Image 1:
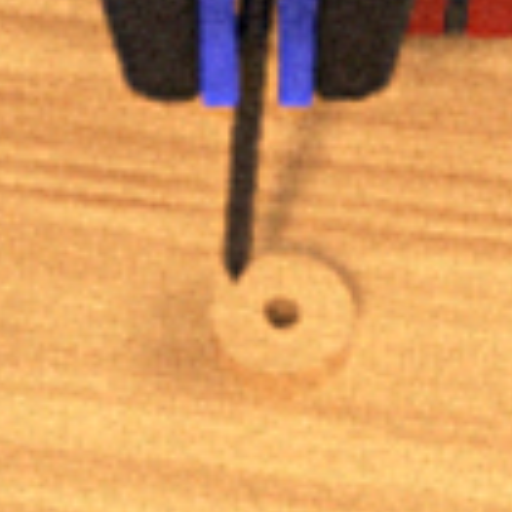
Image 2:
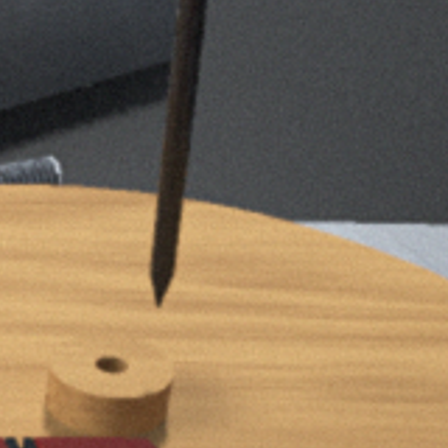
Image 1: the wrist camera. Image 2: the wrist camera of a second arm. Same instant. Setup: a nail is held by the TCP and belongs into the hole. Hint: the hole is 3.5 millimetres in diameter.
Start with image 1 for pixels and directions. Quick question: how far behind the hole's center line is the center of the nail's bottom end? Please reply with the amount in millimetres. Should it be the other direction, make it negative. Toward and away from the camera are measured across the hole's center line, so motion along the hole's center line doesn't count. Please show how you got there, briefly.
Image 1: tip at (234, 282), hole at (281, 312)
Image 2: tip at (158, 306), hole at (111, 365)
Let g be the gap along the axis, d the offset away from image 1's camera, and s the offset to the right in image 1
s ≈ -4.3 mm
In image 1 it looks 2.6 mm out along the axis: 0.51 g + 0.86 d + 0.02 s = 2.6
In image 2 it looks 6.6 mm out along the axis: 0.86 g - 0.48 d - 0.16 s = 6.6
Solving: g = 6.5 mm, d = -0.7 mm
Answer: -0.7
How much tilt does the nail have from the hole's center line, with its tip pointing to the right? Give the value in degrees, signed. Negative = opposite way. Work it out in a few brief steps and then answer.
Tip at (234, 282)
30 mm back along its center line: (250, 73)
If it were straight, that would be at (230, 74)
The difference has a component of 20.6 px to the right
At about 13.27 px/mm, that's 20.6 / 13.27 = 1.6 mm
Its top leans asin(1.6 / 30) = 3° that way, so its tip points to the left
Answer: -3
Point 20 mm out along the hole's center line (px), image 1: (284, 189)
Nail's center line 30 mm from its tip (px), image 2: (191, 10)
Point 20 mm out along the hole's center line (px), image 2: (138, 187)
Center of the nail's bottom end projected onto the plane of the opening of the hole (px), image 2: (149, 359)
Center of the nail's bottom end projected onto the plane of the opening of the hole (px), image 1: (235, 319)
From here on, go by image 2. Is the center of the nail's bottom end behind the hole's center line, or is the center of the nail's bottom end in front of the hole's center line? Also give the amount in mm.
Behind, 2.1 mm
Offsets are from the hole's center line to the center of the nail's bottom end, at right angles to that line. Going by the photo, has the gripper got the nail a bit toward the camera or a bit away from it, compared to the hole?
A bit away from the camera, 2.1 mm.
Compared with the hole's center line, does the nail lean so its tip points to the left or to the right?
Right
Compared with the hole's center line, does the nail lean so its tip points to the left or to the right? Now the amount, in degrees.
Right, 3°
